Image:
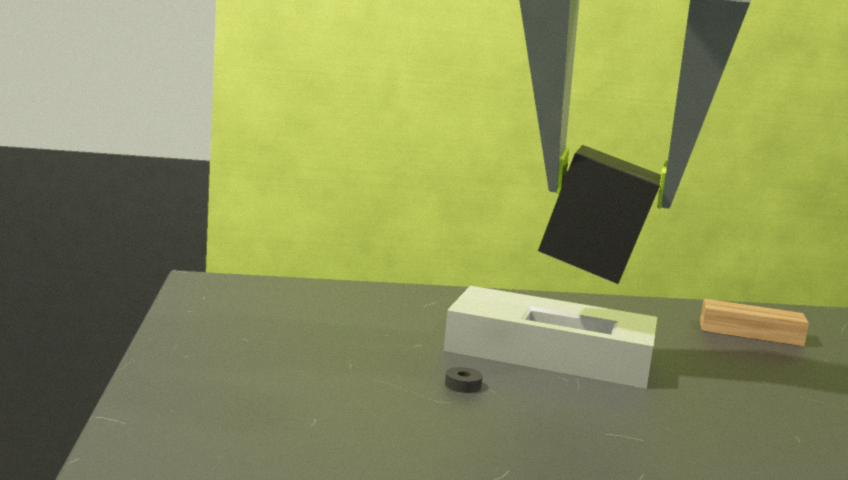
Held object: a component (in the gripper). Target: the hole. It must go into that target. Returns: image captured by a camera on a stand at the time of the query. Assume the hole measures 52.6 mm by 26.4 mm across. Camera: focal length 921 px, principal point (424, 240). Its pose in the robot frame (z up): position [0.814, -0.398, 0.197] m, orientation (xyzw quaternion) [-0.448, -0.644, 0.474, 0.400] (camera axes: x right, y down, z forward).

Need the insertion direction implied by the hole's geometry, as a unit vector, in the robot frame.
[0.00, 0.00, -1.00]

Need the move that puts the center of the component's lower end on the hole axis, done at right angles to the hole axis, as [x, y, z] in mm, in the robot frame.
[0.2, -1.9, 0.0]

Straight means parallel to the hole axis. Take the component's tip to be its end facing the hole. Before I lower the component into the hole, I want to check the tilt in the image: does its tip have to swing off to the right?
Yes

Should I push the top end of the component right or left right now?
Left

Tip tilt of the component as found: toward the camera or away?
As found, the tip is tilted 7° away from the camera.

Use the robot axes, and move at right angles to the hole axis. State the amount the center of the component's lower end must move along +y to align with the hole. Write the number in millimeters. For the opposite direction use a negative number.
-2

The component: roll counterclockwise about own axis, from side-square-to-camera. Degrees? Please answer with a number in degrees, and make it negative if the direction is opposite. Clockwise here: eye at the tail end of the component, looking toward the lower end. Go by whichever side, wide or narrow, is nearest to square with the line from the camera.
-3

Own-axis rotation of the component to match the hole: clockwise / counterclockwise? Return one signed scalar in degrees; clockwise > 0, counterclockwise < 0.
-2

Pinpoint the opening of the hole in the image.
(569, 320)

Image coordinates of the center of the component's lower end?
(581, 261)

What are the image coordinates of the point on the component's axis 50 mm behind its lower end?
(610, 187)

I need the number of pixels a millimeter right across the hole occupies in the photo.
1.6

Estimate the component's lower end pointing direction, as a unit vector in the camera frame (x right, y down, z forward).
[-0.28, 0.88, 0.38]

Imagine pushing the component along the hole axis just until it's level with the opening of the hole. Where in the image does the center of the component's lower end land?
(573, 320)
